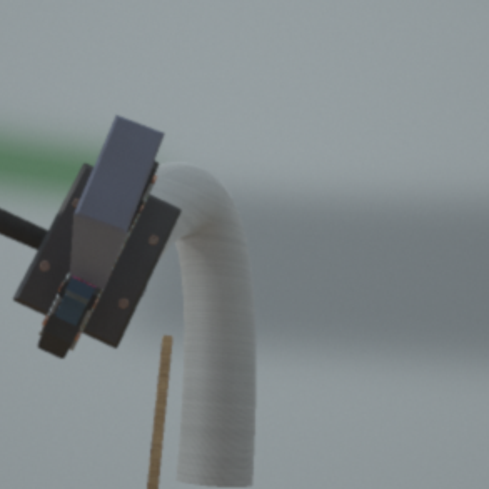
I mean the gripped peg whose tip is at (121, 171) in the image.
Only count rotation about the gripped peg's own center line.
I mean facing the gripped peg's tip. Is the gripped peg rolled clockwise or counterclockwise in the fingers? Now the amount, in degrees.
5° counterclockwise

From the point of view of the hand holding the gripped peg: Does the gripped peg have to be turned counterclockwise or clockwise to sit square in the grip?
Counterclockwise

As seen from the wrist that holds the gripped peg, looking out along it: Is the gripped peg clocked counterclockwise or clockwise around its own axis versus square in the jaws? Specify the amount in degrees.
5° clockwise

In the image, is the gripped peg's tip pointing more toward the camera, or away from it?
Toward

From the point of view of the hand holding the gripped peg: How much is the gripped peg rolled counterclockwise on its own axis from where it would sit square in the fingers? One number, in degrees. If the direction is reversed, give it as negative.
-5
